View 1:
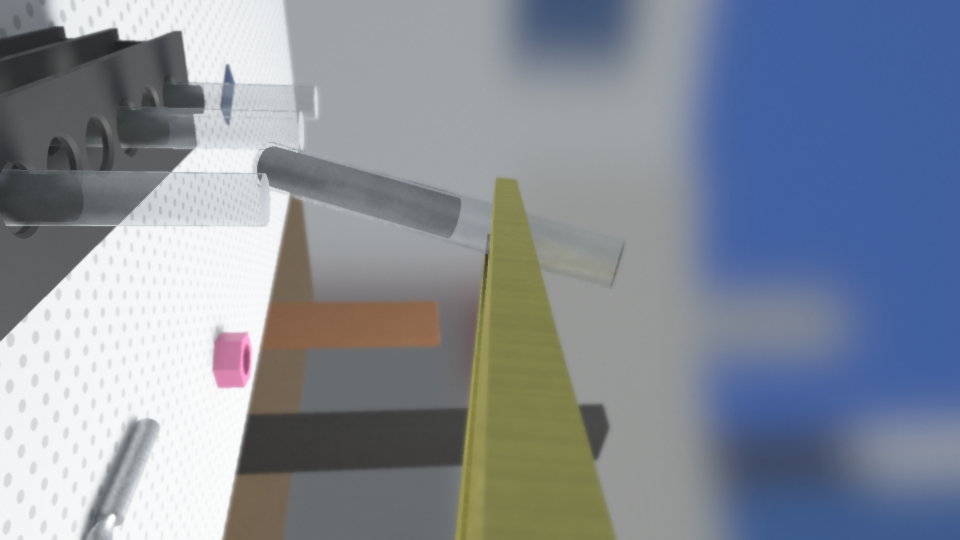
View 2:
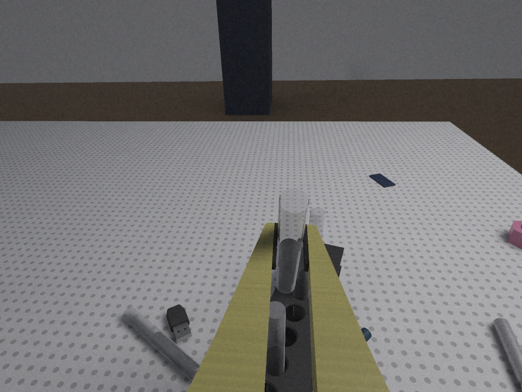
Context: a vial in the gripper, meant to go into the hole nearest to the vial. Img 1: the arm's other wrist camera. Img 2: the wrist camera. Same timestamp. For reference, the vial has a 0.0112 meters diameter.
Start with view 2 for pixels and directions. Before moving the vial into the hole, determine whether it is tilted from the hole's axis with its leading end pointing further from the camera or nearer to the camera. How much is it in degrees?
further, 23°
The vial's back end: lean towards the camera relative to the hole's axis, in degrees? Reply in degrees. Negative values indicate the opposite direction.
23
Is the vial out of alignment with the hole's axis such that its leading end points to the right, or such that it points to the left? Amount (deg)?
left, 2°
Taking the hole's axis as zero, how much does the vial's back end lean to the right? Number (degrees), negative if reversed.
2
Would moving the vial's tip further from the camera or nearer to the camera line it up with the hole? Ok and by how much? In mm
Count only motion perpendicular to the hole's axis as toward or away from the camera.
nearer, 2.4 mm
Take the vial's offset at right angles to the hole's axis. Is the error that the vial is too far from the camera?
Yes
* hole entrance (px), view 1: [66, 168]
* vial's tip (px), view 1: [263, 163]
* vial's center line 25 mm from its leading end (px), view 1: [360, 191]
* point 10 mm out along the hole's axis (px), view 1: [112, 169]
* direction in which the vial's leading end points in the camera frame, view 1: [-0.95, -0.28, 0.15]
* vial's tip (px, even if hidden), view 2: [285, 285]
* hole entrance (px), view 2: [285, 335]
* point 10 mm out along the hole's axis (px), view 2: [285, 325]
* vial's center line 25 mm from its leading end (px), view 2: [287, 267]
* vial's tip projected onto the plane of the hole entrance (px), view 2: [284, 332]
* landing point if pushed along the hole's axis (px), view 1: [69, 161]
